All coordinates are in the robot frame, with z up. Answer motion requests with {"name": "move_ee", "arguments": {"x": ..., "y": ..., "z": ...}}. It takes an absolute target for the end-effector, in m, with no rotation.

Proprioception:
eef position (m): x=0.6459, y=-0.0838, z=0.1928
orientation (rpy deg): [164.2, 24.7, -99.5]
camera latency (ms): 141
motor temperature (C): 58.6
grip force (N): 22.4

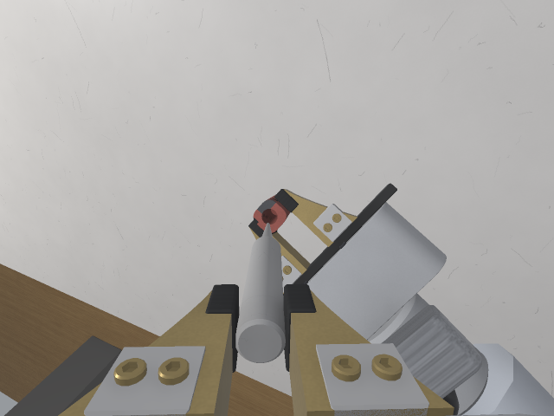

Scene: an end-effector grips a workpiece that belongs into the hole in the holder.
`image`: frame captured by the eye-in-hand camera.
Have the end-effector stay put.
{"name": "move_ee", "arguments": {"x": 0.6459, "y": -0.0838, "z": 0.1928}}
